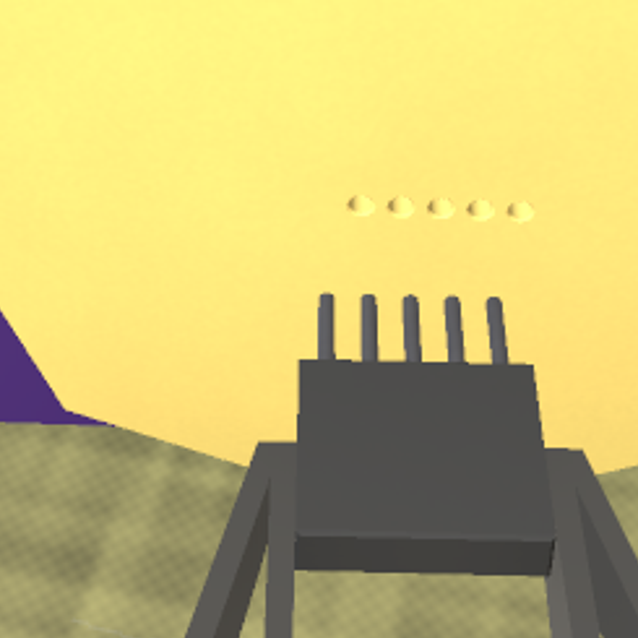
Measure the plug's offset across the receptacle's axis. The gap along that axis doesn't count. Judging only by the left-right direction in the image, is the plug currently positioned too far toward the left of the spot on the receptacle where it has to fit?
Yes
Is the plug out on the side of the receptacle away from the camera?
Yes
